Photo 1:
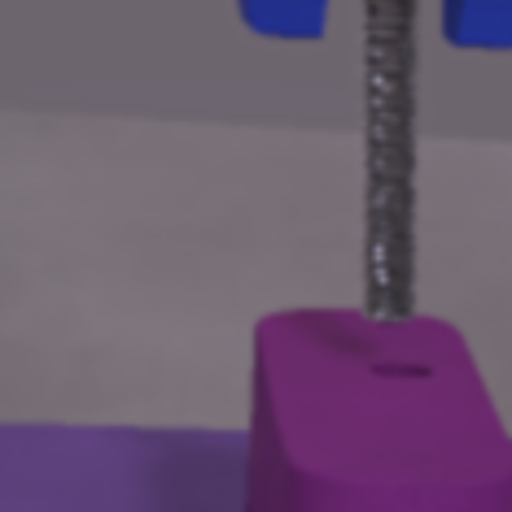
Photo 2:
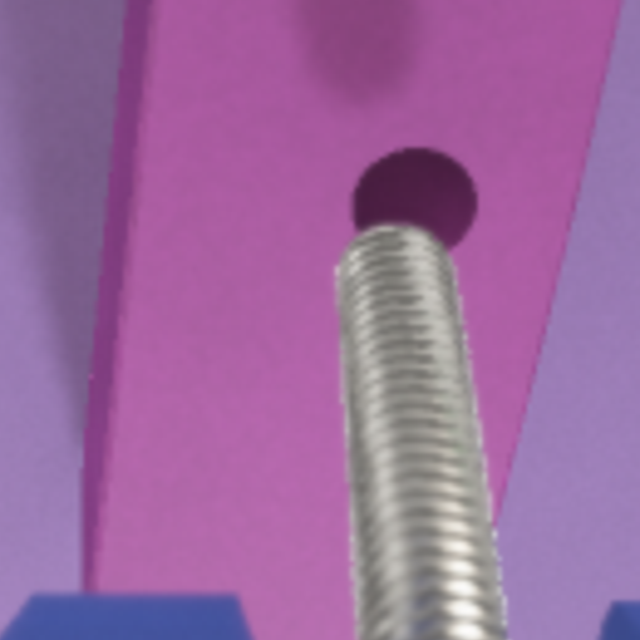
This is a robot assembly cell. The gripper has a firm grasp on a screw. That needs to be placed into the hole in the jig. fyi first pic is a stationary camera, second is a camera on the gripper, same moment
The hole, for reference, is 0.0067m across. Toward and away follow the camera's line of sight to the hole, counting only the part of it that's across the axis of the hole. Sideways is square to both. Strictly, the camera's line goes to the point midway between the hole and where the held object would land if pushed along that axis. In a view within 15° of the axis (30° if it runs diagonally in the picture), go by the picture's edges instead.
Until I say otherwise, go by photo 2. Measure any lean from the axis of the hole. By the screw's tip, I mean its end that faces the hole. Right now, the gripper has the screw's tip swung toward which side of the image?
Right
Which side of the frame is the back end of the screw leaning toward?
Left
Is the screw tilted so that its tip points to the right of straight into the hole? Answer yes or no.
yes
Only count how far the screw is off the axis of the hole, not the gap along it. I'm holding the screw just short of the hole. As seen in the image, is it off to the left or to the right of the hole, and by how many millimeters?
To the left, 2 mm
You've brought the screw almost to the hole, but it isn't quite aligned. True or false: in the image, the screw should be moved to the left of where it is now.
False
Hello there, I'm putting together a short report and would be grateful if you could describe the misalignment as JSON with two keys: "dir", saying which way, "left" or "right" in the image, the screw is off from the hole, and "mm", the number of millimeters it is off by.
{"dir": "left", "mm": 2}
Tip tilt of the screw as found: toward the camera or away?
As found, the tip is tilted 2° toward the camera.
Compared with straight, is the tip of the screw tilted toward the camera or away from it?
The tip is tilted 2° toward the camera.
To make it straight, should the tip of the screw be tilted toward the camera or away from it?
The tip should be tilted 2° away from the camera.
